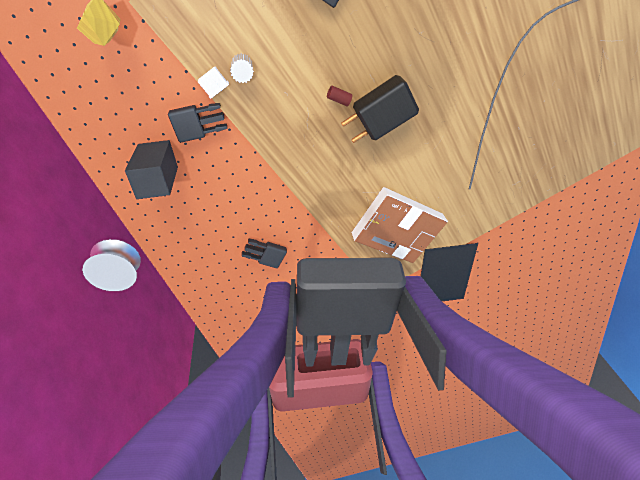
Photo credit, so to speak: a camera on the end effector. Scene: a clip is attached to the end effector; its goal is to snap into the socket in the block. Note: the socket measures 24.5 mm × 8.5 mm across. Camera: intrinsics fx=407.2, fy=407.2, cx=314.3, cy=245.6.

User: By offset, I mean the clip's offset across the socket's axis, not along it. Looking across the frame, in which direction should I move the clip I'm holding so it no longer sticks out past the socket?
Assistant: To the left.
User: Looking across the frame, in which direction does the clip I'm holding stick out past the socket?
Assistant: To the right.
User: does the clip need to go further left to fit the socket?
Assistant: yes
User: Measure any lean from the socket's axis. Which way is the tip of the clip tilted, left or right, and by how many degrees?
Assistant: Left, 3 degrees
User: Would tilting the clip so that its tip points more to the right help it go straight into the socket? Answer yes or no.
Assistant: yes
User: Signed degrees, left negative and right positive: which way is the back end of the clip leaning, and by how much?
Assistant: +3°
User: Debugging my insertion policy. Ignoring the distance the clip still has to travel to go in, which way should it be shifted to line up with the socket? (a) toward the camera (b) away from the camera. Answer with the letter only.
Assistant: b
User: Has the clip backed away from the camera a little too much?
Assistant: No
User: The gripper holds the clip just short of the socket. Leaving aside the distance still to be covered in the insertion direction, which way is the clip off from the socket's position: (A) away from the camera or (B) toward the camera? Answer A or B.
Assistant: B
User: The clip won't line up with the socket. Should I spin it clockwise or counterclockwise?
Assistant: Spin it 4° counterclockwise.
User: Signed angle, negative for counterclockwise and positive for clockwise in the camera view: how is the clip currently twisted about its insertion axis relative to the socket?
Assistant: 4°
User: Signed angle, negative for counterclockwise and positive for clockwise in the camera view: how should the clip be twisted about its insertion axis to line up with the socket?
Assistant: -4°
